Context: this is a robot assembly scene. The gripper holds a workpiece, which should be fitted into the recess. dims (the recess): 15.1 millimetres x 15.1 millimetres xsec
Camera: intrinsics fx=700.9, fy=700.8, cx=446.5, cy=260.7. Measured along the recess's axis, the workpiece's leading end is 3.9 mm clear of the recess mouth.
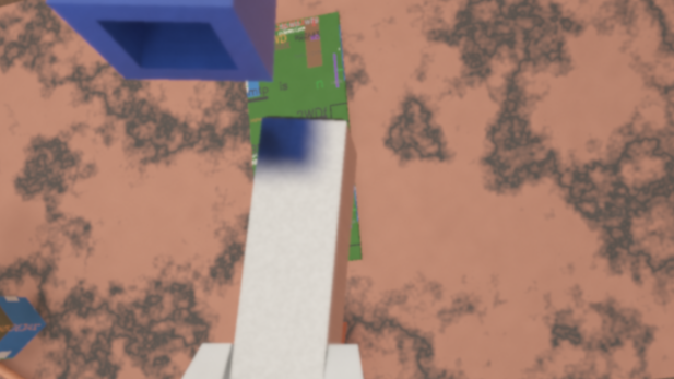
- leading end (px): [312, 132]
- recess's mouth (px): [172, 47]
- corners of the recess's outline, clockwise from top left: [95, 20], [209, 22], [239, 70], [141, 68]
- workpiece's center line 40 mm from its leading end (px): [289, 357]
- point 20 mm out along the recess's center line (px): [163, 181]
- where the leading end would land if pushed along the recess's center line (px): [313, 111]

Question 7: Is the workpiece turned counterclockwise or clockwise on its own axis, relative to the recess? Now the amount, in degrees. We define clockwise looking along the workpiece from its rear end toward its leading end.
counterclockwise, 2°

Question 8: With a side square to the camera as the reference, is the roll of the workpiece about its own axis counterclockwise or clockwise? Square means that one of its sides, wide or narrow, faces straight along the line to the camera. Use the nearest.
counterclockwise

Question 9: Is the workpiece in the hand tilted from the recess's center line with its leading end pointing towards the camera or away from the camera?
away

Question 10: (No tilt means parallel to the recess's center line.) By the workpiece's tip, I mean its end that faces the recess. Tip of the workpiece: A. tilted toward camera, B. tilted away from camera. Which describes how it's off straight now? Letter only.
B

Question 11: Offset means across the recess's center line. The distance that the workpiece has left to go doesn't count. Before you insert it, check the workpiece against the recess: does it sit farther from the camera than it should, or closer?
Farther

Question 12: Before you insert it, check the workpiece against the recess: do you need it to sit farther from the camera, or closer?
Closer

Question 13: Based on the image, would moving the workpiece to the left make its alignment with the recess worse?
No

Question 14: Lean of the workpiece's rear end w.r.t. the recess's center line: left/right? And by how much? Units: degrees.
left, 4°
